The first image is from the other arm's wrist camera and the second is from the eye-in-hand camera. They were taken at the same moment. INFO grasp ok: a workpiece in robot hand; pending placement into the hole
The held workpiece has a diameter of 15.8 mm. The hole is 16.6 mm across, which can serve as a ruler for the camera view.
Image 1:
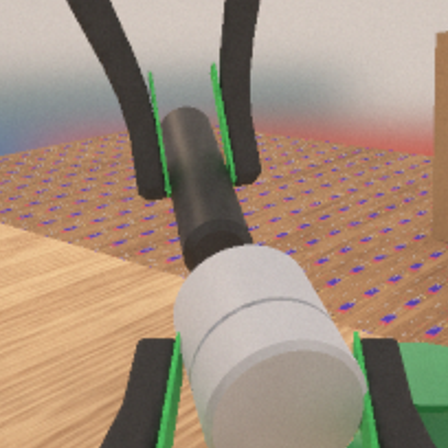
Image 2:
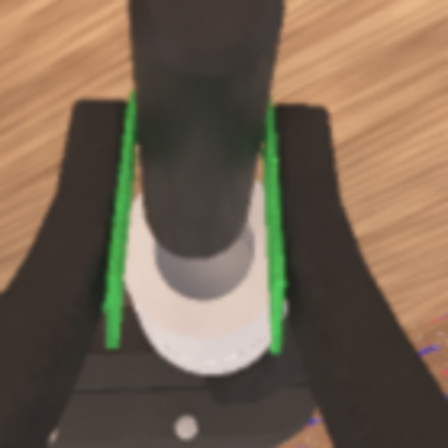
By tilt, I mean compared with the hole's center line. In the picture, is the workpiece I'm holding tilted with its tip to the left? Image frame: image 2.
Yes
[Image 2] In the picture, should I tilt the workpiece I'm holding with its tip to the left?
No
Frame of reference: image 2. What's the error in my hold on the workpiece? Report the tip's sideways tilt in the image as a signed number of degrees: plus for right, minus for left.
-4°
